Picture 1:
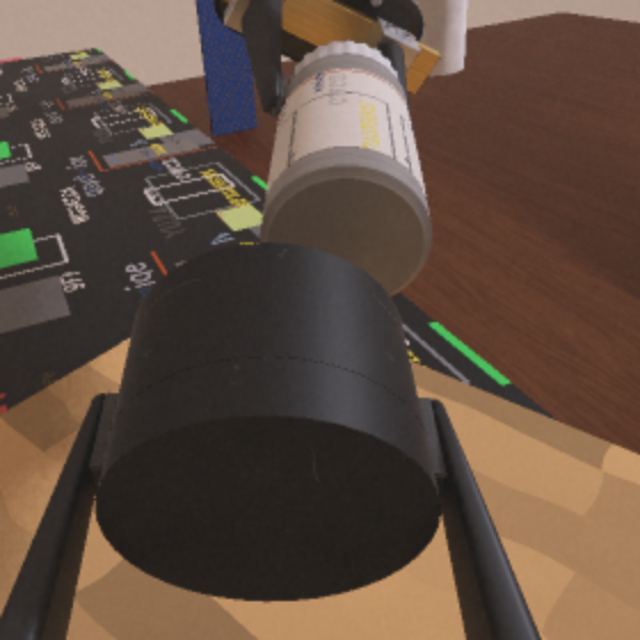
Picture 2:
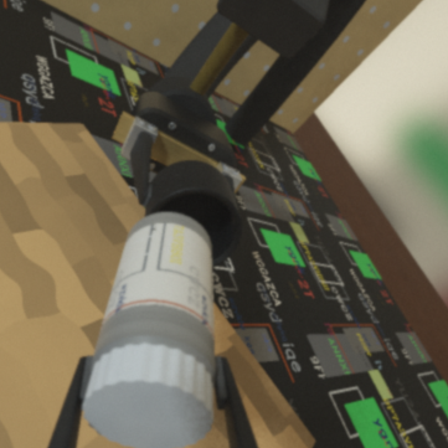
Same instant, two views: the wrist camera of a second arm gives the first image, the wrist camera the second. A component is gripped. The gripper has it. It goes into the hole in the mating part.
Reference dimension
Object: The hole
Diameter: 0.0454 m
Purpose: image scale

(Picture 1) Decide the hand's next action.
Swing the component's back end 4° left and 4° to the near side, pivoting on its leading end. Shift the component 18 mm left. Then guide it straight in.
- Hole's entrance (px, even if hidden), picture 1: (267, 347)
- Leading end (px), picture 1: (344, 246)
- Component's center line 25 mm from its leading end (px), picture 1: (344, 190)
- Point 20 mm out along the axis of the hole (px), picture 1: (267, 279)
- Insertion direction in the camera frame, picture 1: [-0.02, 0.63, -0.78]
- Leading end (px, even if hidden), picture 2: (168, 247)
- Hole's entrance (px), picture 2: (193, 234)
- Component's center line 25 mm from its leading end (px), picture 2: (164, 282)
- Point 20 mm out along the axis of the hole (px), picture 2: (196, 255)
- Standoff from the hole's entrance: 28 mm
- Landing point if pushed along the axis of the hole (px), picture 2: (167, 216)
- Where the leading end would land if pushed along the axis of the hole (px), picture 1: (357, 337)
